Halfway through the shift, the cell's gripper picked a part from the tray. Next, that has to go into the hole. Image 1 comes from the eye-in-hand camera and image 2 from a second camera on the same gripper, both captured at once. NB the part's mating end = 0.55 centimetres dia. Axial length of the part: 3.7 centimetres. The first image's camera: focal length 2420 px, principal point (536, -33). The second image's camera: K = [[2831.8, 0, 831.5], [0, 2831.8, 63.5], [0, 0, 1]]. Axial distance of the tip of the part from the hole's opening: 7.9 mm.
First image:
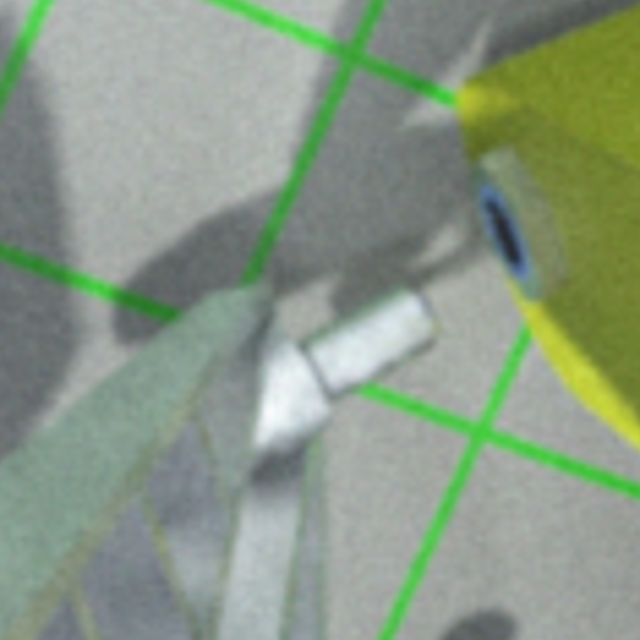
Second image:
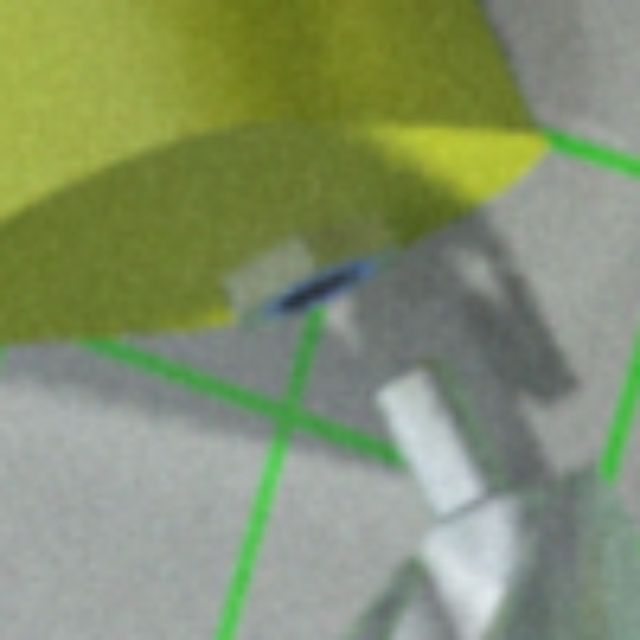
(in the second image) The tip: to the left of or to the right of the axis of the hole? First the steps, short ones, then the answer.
Tip at (409, 372), hole at (318, 289)
Gap along the axis ≈ 7.9 mm
Pushed straight in, it lands at (360, 266)
Its miss has a component of 48.0 px right
Scale that way ≈ 15.24 px/mm
Offset = 48.0 / 15.24 = 3.1 mm
Answer: Right
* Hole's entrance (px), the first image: (504, 232)
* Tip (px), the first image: (426, 311)
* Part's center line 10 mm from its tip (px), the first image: (314, 372)
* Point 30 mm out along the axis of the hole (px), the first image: (147, 389)
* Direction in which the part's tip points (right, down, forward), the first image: [0.84, -0.42, 0.35]
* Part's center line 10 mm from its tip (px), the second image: (473, 506)
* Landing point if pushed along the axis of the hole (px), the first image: (516, 271)
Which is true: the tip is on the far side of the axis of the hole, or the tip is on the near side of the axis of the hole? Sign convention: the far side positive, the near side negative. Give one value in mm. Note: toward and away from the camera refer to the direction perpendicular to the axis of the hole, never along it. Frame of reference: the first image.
+1.4
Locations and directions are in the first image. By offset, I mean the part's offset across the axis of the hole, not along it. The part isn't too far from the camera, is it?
Yes, it is.
